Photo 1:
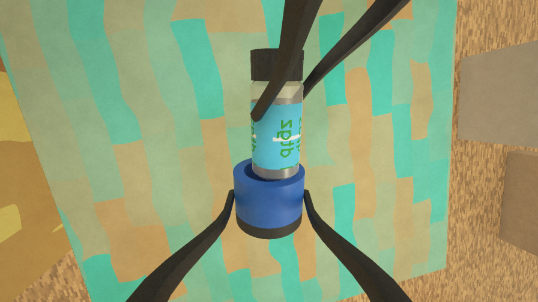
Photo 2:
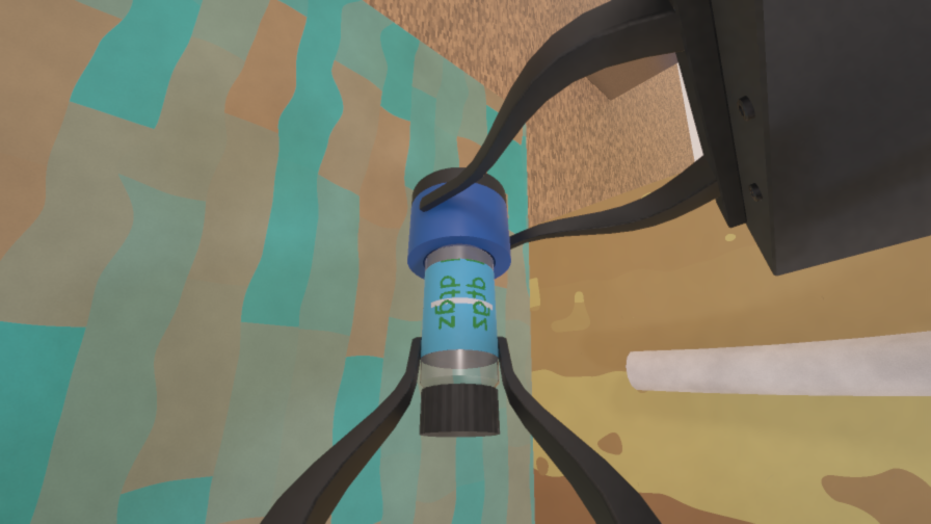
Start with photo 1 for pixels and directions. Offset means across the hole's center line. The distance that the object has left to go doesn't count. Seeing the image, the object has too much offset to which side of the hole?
The right

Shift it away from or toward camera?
Away
